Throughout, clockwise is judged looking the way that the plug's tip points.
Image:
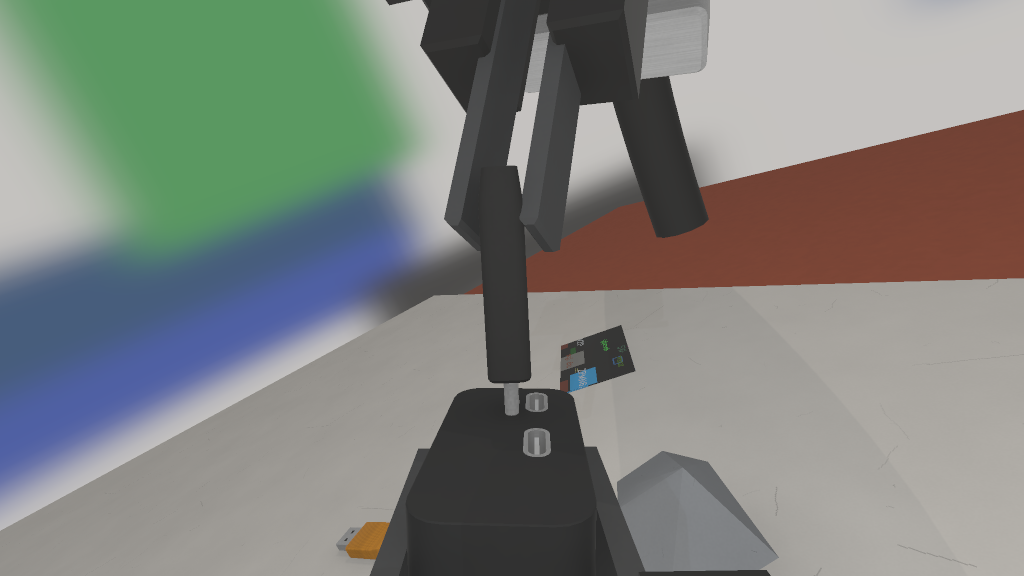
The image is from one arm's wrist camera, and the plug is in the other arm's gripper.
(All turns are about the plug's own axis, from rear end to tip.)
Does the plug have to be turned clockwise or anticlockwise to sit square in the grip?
Clockwise
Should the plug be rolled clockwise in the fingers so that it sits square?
Yes
